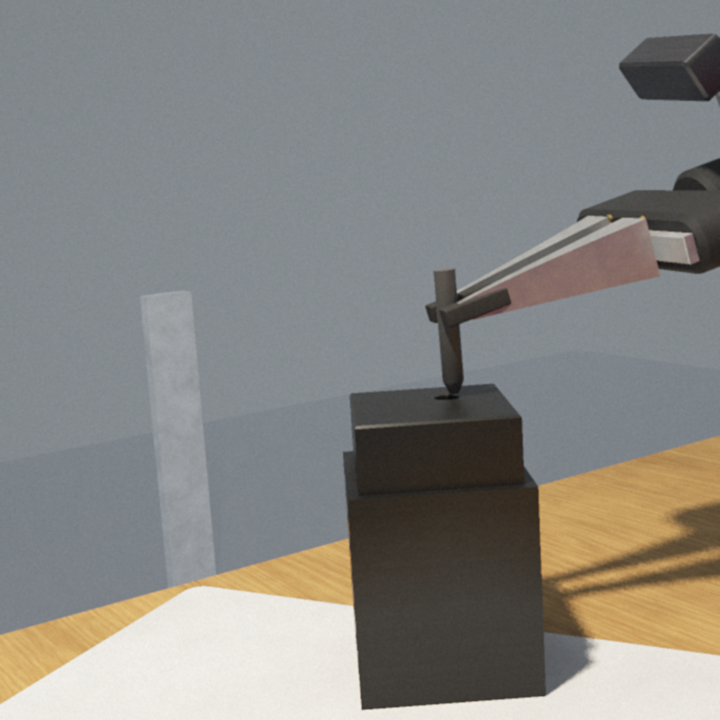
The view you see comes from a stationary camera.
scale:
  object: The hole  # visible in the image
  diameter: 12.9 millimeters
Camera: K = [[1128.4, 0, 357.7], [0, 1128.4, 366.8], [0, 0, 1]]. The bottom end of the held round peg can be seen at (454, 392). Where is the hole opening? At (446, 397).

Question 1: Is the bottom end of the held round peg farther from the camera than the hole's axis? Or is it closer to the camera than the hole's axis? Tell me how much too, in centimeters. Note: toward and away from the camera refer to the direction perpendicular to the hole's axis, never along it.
Unclear from this view: probably between 0.30 cm closer and 0.80 cm farther. A closer look or another angle would help.
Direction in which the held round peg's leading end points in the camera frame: [0.10, 0.98, 0.19]

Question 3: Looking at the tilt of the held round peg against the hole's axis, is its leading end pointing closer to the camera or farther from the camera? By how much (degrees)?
Farther, 1°
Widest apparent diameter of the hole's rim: 25 px
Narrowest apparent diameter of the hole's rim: 5 px
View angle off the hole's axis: 78°
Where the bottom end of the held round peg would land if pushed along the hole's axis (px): (454, 396)

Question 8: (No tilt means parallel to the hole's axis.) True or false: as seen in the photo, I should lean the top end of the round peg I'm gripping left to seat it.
False

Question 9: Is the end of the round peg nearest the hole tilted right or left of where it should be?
right
